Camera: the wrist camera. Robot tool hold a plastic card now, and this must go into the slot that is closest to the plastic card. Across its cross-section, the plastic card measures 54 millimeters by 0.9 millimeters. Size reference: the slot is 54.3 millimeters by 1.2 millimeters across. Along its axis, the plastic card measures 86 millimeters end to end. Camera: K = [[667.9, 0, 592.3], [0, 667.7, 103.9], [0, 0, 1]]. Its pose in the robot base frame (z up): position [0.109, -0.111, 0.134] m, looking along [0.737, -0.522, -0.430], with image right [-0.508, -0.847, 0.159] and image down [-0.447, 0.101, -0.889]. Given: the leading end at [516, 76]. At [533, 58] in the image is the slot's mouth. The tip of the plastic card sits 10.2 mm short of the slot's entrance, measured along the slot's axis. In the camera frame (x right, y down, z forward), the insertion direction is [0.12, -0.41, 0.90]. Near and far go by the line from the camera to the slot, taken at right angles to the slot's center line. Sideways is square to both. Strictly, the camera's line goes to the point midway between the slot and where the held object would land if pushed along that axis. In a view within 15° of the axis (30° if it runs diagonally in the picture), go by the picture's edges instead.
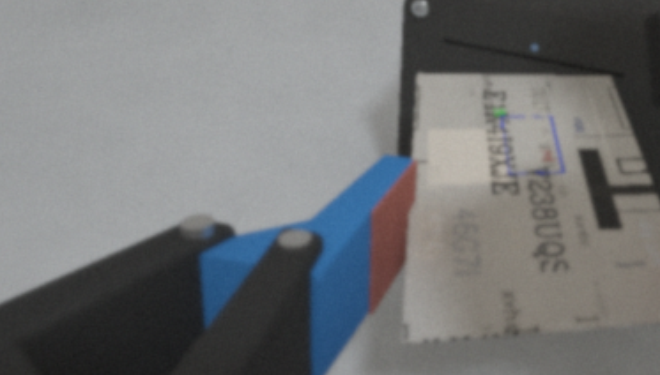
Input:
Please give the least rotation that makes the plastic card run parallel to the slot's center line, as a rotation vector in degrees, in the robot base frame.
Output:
[4, 6, -19]
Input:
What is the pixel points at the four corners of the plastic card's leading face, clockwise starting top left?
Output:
[422, 73], [605, 75], [605, 78], [422, 76]
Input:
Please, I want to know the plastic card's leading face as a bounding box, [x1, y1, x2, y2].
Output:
[422, 73, 605, 78]
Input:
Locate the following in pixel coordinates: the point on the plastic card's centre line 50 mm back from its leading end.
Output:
[537, 195]
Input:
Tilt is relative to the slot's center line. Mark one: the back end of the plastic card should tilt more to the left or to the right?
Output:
left
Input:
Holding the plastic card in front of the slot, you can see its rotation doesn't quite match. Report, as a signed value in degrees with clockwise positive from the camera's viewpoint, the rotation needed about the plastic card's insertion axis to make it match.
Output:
+2 degrees
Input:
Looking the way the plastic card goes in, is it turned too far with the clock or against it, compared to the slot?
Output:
Against it
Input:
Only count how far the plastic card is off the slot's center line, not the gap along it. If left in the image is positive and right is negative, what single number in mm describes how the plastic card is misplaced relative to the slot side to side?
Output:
+1.5 mm
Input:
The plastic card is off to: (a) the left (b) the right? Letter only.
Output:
a
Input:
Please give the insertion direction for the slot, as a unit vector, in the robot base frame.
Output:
[0.79, -0.61, 0.00]
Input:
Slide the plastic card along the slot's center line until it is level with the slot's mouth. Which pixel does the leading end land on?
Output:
[524, 63]
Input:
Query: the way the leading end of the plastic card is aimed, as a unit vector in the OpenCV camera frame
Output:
[-0.18, -0.56, 0.81]
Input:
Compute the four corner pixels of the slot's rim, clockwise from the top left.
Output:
[446, 39], [621, 73], [620, 77], [446, 43]
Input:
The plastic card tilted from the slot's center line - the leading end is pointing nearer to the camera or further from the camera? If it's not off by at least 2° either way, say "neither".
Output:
neither
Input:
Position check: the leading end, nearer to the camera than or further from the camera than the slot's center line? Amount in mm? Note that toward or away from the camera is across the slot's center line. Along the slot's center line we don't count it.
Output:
Further, 2.8 mm
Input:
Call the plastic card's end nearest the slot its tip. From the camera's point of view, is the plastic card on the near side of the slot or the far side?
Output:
The far side.
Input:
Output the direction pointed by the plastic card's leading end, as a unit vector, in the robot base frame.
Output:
[0.94, -0.32, 0.12]
